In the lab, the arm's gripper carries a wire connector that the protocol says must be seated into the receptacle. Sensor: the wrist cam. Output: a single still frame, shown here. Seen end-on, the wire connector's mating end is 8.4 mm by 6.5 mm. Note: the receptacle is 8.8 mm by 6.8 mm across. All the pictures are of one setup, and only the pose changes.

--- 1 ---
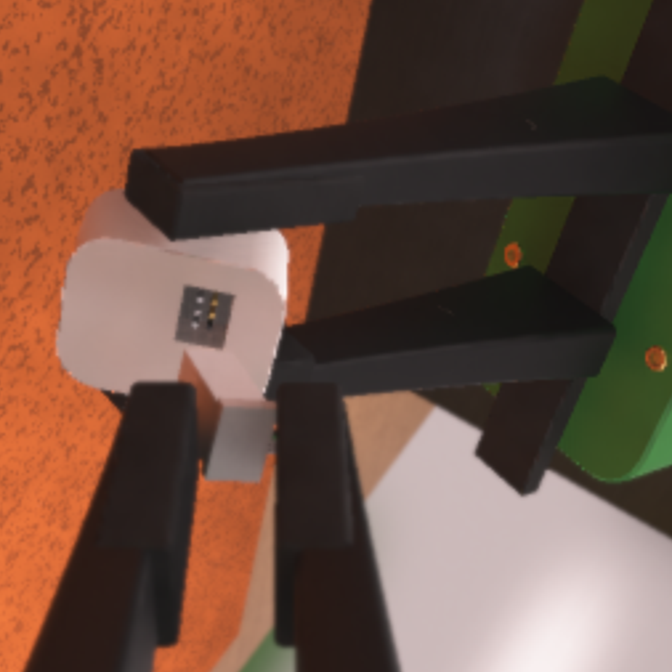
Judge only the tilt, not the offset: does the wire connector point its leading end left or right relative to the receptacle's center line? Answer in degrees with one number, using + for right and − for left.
-20
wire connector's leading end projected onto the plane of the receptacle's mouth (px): (208, 329)
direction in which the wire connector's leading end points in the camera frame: [-0.37, -0.52, 0.77]
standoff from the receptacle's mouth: 12.6 mm

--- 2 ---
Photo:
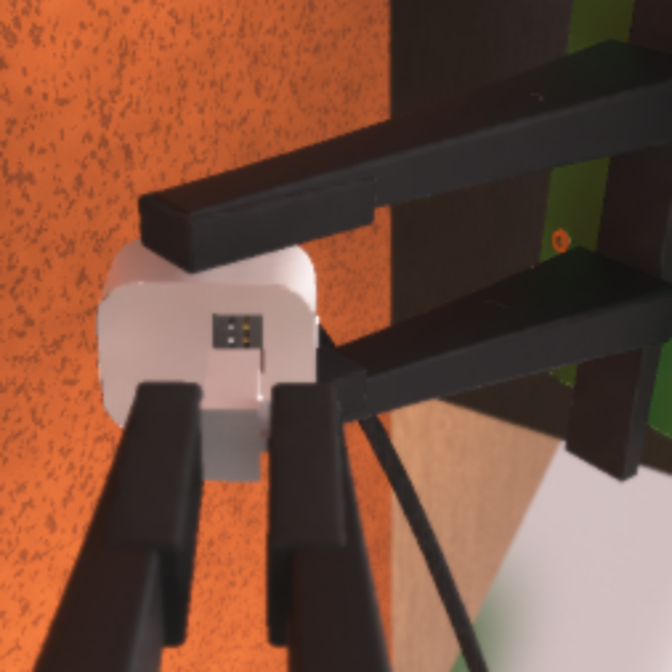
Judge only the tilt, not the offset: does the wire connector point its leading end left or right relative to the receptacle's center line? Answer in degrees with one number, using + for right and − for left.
0
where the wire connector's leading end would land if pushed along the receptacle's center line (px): (238, 343)
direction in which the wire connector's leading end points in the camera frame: [-0.02, -0.54, 0.84]
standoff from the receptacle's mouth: 9.6 mm

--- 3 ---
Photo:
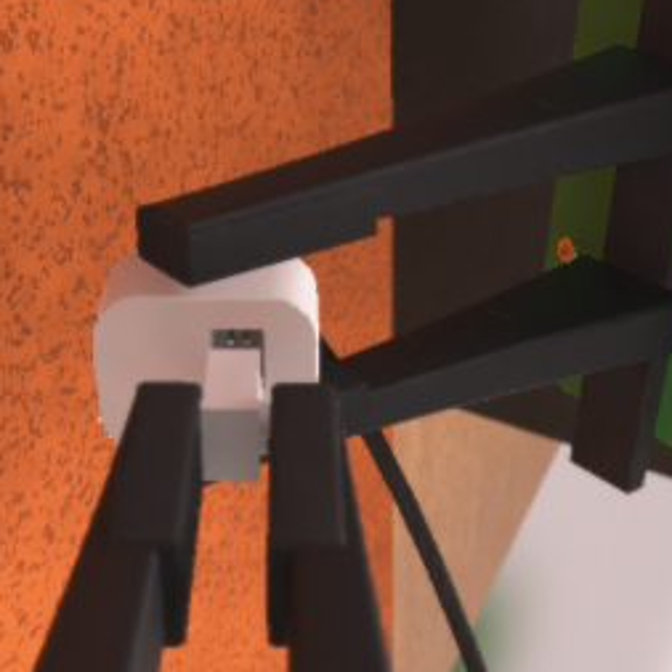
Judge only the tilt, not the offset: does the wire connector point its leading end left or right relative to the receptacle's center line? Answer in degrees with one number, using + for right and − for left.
0
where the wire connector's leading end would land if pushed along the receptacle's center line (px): (237, 359)
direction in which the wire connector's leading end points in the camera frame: [-0.02, -0.54, 0.84]
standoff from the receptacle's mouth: 4.9 mm

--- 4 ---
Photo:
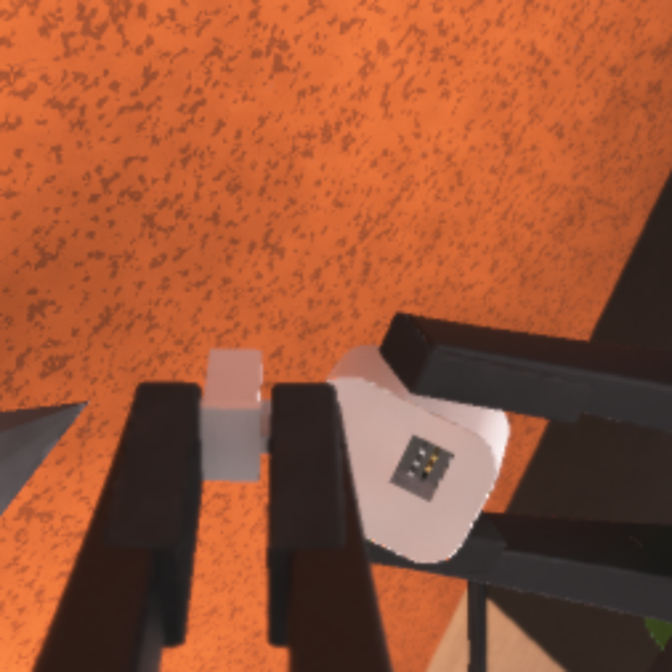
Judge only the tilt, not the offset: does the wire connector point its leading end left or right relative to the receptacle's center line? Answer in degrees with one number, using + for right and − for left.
-15
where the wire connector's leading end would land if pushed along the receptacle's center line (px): (281, 329)
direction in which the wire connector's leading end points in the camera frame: [-0.02, -0.54, 0.84]
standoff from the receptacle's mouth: 22.2 mm

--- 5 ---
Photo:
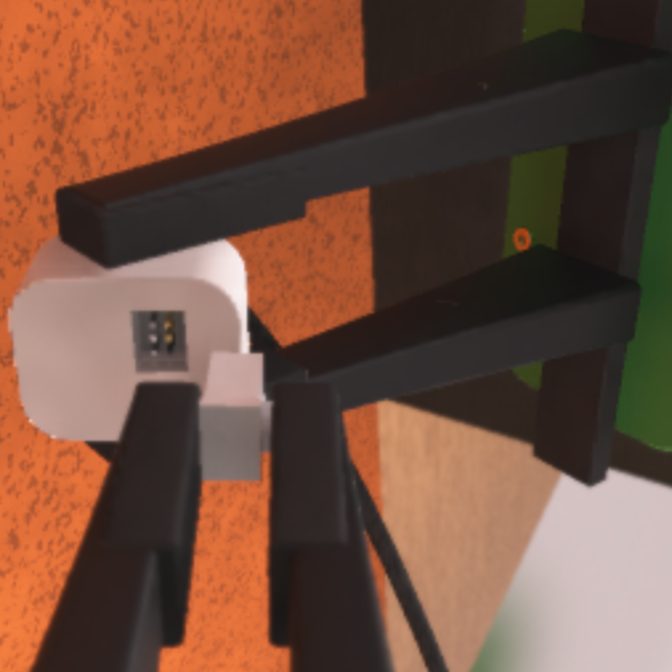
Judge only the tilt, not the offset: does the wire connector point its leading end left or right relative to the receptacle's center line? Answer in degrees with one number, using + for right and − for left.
+1
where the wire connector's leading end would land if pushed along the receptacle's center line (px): (239, 370)
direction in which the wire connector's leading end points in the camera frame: [0.00, -0.50, 0.87]
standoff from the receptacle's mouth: 3.3 mm

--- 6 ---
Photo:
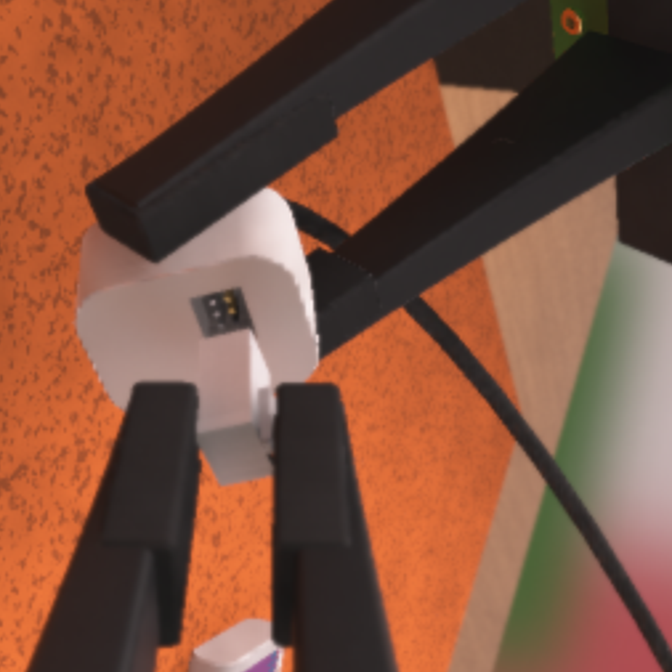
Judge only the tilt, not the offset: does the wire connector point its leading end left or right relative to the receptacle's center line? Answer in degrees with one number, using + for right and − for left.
+2
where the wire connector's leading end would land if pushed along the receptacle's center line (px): (234, 321)
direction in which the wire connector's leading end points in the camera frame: [-0.05, -0.77, 0.64]
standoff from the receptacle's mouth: 6.7 mm

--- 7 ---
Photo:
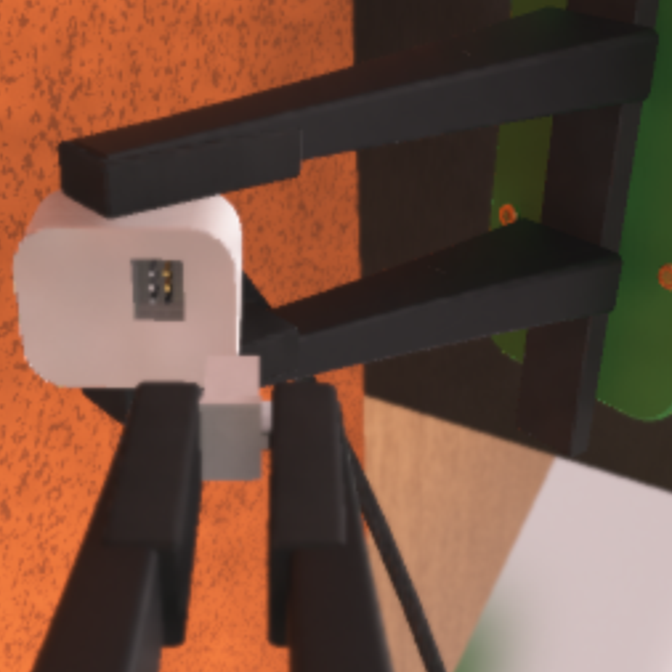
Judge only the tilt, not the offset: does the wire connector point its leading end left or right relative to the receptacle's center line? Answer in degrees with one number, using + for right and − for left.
0
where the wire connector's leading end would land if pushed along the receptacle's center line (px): (236, 344)
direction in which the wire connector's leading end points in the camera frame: [-0.05, -0.47, 0.88]
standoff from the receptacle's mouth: 12.0 mm

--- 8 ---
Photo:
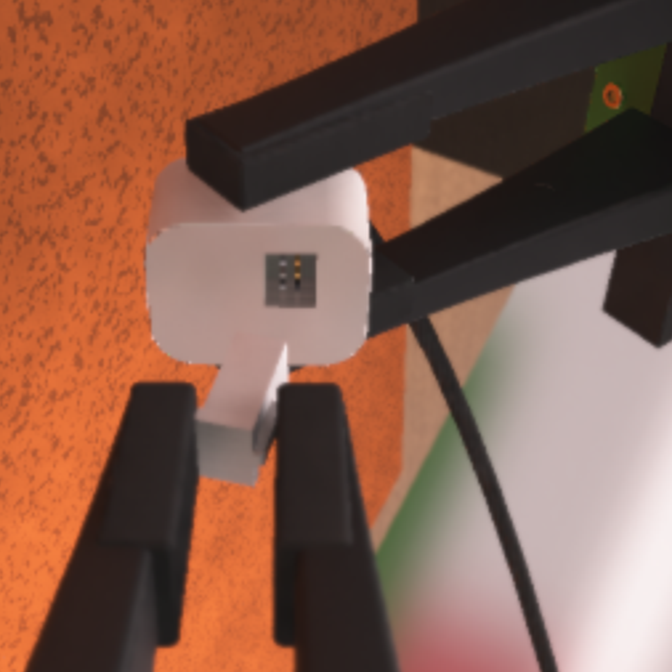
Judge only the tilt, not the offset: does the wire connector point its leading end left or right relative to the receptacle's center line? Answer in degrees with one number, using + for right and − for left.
+15
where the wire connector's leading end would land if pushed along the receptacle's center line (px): (264, 298)
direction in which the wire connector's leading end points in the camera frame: [0.24, -0.73, 0.64]
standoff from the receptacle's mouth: 12.3 mm
